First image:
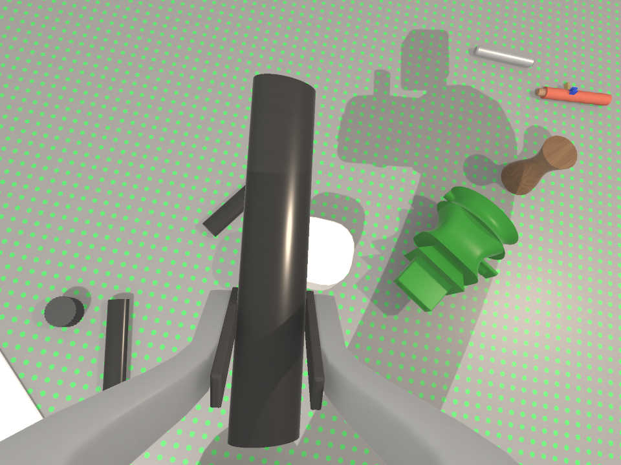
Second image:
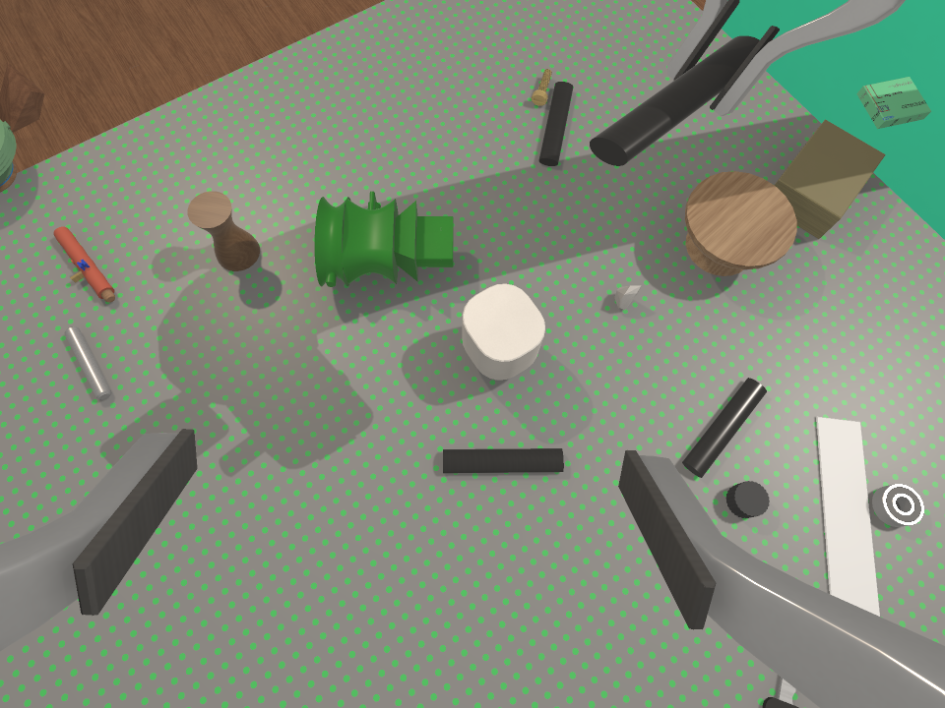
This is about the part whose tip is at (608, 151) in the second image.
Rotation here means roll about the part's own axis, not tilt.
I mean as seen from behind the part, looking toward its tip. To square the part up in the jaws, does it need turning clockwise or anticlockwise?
Anticlockwise
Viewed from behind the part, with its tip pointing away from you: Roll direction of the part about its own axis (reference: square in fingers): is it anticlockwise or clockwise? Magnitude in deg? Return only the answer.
Clockwise, 22°
